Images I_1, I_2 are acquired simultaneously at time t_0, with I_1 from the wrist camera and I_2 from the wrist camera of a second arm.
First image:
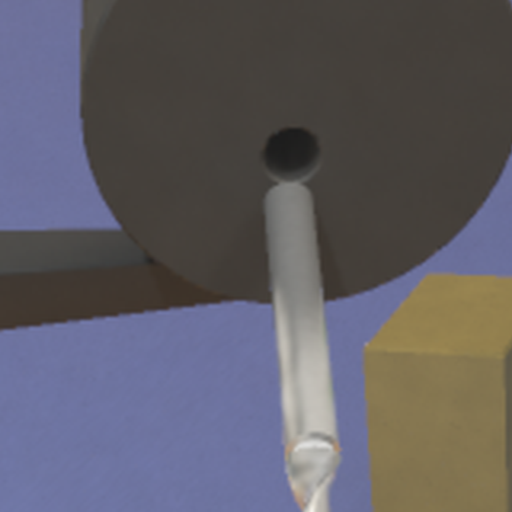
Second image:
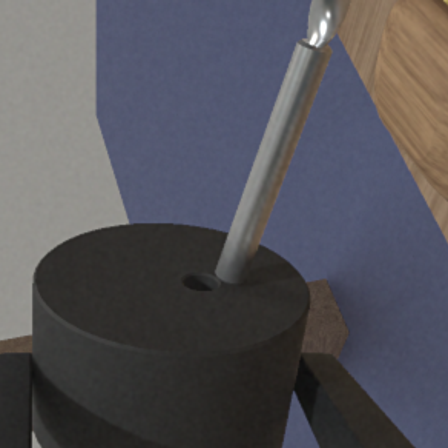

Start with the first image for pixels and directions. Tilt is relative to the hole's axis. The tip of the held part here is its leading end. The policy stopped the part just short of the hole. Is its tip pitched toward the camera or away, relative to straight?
Its tip is pitched toward the camera.

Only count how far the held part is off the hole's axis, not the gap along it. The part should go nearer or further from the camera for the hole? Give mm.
Nearer, 2.6 mm.

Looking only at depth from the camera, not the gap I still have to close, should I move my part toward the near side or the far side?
Toward the near side.

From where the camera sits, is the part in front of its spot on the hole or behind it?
behind

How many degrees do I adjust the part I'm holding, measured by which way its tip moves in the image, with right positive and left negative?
-3°

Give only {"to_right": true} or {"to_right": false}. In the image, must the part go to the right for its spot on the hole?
{"to_right": true}

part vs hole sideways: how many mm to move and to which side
0.8 mm, right

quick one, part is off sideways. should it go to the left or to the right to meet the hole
to the right
